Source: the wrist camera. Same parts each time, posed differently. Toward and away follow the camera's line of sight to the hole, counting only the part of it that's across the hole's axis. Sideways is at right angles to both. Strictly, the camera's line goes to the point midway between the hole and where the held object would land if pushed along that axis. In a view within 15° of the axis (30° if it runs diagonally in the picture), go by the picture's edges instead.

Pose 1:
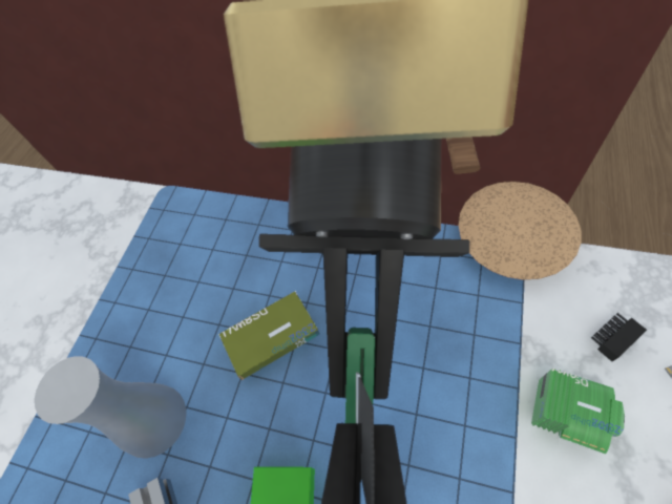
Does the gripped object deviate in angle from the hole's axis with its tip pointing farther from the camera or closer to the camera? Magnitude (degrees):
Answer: 6° farther
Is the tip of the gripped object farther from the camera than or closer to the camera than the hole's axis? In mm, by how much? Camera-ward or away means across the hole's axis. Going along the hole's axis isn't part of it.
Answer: 2 mm farther
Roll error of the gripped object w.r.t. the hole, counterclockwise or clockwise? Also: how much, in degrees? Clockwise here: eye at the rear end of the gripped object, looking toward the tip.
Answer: 2° counterclockwise
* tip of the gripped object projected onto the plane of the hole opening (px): [356, 386]
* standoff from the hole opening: 30 mm

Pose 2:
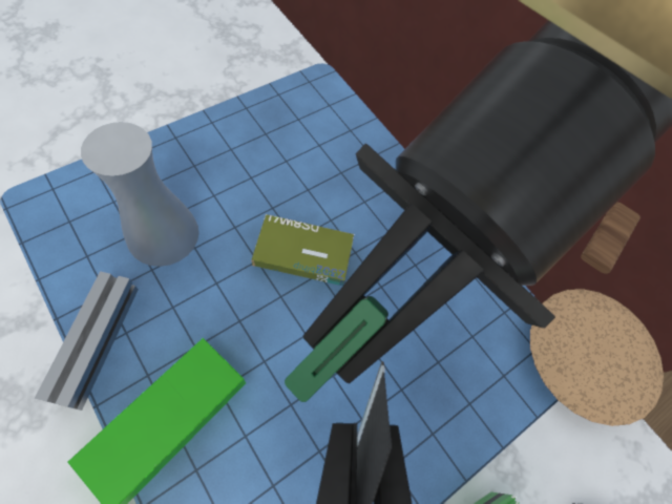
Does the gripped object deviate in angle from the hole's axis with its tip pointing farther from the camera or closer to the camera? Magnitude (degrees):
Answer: 2° closer
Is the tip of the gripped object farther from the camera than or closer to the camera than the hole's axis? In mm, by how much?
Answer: 7 mm farther
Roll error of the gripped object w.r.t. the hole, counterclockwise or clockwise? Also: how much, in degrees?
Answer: 26° counterclockwise
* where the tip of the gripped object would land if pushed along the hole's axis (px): [371, 394]
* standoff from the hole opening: 3 mm

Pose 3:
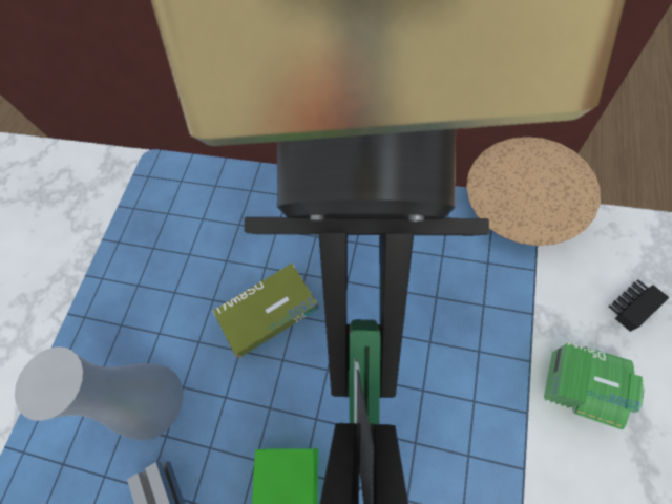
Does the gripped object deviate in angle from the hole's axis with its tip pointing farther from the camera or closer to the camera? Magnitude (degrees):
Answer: 1° closer
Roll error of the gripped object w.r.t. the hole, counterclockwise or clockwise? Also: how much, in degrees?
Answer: 0°
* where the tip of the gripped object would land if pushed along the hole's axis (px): [355, 384]
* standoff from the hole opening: 10 mm

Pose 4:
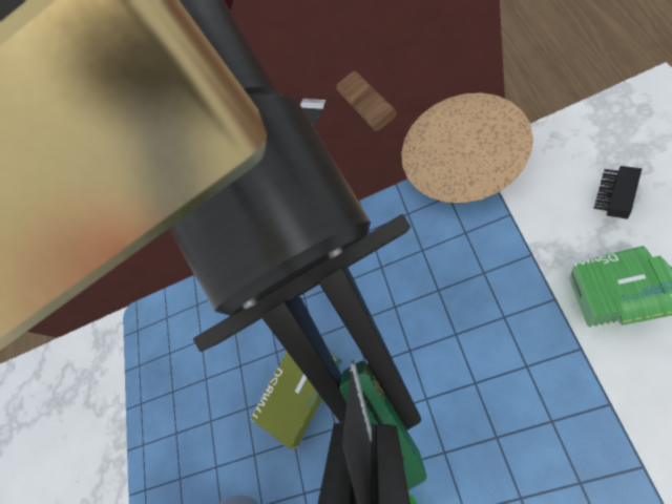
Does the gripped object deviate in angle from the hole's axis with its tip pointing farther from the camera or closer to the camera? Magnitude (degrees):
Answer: 3° closer
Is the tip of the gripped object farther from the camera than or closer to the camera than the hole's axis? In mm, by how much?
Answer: 12 mm closer
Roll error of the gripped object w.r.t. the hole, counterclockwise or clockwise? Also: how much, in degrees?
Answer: 17° clockwise
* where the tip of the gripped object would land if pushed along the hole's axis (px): [362, 394]
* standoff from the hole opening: 3 mm

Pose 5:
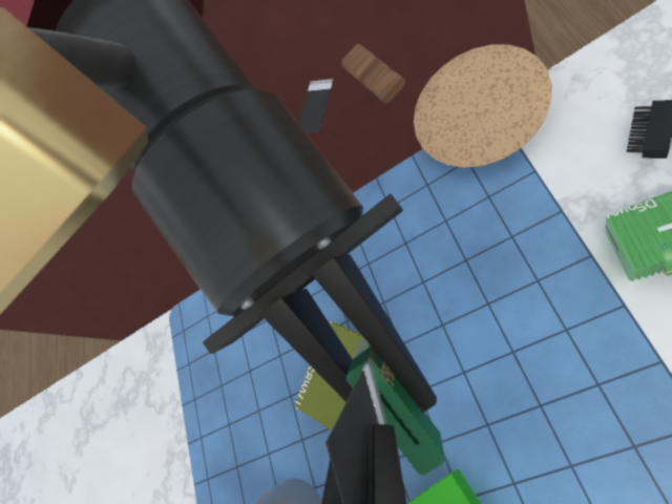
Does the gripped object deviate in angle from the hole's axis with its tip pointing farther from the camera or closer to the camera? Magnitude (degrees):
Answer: 1° closer
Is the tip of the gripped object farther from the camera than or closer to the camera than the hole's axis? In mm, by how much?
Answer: 5 mm closer
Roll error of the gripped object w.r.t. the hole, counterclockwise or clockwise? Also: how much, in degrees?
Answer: 22° clockwise
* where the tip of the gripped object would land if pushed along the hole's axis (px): [379, 395]
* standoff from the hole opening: 2 mm
